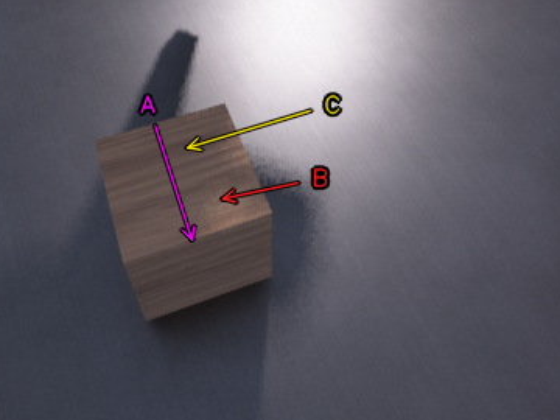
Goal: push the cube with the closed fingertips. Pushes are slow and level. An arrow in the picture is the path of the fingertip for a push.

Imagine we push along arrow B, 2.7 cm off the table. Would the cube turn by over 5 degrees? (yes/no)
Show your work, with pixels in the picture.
The push goes from [298, 182] to [222, 198].
In the picture, it goes mostly left.
The center of mass is at [185, 211]. Projected to the push's height, it's at [185, 206].
The push's line passes through the center of mass.
Pushing left, through the center of mass, slides it with almost no turn.
Answer: no
